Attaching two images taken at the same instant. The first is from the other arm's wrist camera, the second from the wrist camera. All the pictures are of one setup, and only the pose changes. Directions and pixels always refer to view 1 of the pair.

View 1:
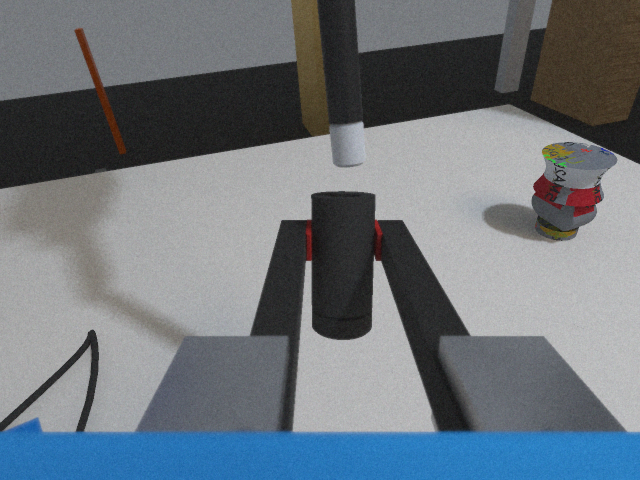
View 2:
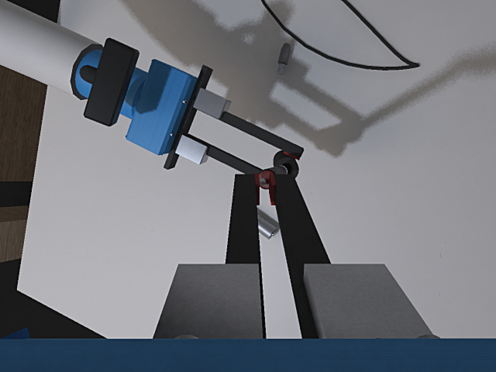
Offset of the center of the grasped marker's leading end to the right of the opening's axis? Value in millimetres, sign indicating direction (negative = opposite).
+2.0

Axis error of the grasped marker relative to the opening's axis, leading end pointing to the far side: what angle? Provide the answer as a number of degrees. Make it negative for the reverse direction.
+10

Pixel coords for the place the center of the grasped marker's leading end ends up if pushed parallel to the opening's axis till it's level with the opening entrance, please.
(348, 196)

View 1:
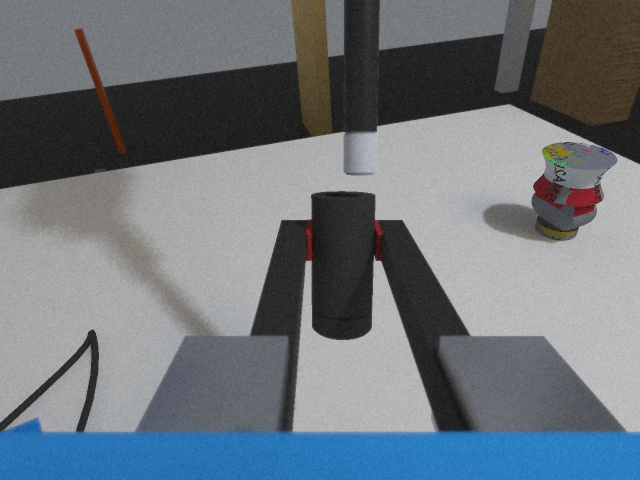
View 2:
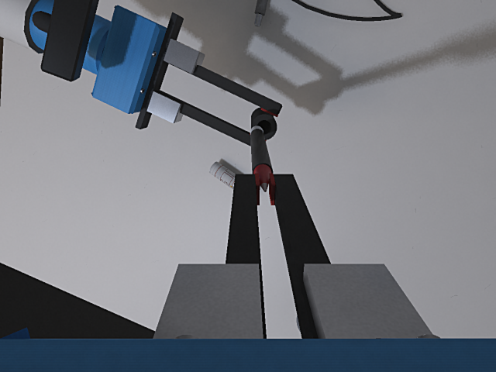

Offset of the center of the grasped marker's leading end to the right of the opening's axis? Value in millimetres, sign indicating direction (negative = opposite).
+5.7

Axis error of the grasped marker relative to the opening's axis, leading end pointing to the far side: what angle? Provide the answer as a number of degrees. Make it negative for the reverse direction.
0

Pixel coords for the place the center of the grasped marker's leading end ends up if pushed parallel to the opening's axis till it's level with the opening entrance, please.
(359, 196)

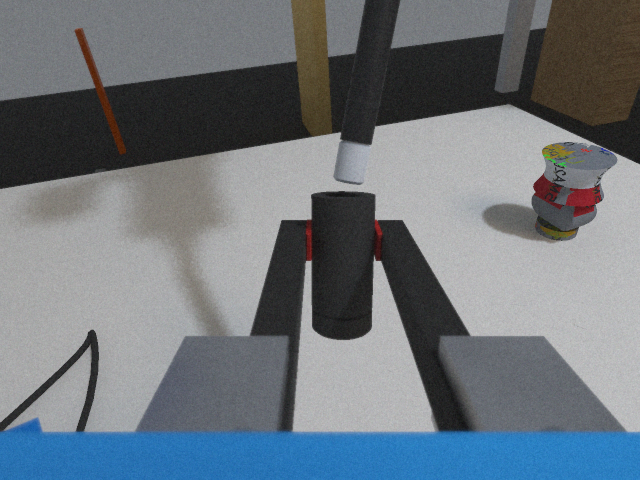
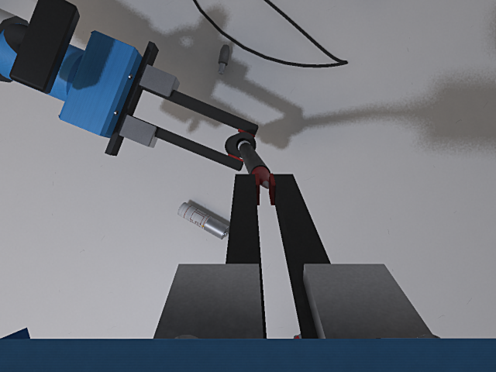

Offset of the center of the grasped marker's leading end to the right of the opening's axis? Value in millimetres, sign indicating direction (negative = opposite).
+1.7

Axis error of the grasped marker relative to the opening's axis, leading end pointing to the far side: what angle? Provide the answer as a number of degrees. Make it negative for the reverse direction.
+1

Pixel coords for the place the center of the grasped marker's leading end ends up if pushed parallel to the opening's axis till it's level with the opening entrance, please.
(347, 194)

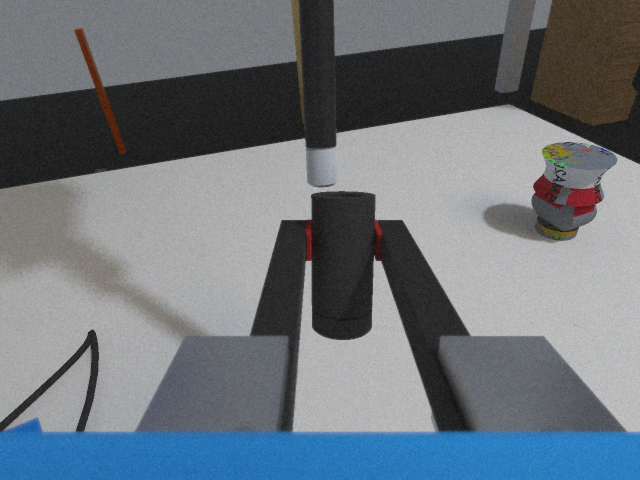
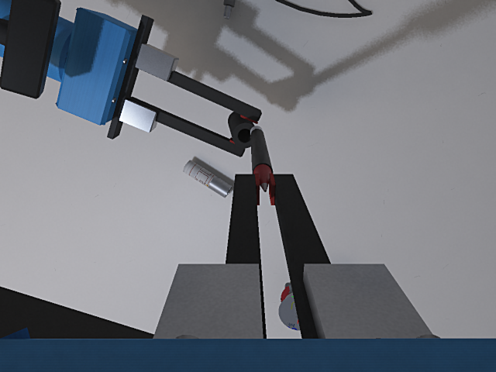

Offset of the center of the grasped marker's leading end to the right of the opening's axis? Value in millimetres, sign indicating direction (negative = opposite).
-7.9

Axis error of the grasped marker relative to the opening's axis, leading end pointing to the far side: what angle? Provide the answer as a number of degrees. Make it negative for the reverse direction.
+9

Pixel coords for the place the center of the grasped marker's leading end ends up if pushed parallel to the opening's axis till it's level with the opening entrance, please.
(322, 192)

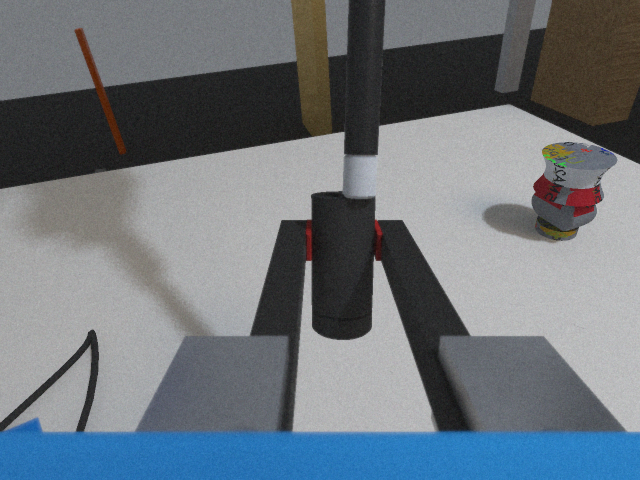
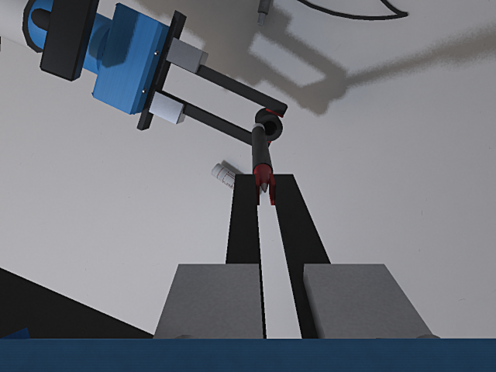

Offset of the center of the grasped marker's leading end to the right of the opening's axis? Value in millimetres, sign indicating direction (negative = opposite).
+5.5

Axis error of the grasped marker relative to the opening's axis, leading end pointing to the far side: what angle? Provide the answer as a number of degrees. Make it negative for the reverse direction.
0

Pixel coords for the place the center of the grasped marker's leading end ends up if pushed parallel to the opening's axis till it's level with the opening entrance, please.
(358, 197)

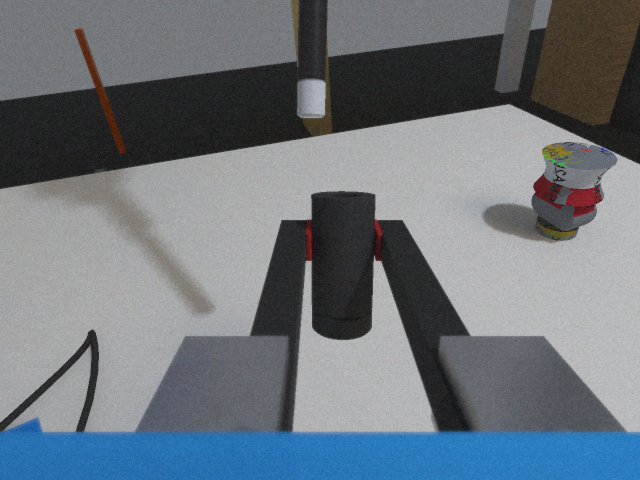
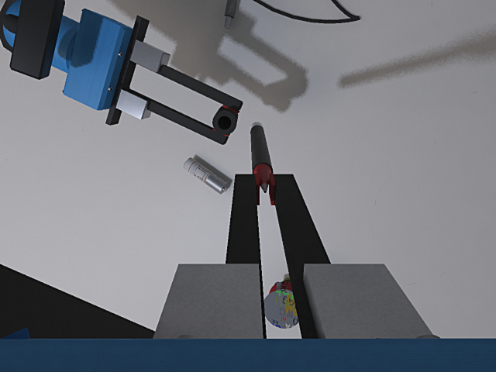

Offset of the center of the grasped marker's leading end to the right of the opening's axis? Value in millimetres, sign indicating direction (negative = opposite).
-12.7

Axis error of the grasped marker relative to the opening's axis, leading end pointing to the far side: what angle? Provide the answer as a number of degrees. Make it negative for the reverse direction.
-1

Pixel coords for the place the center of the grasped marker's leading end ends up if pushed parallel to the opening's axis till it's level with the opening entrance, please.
(311, 187)
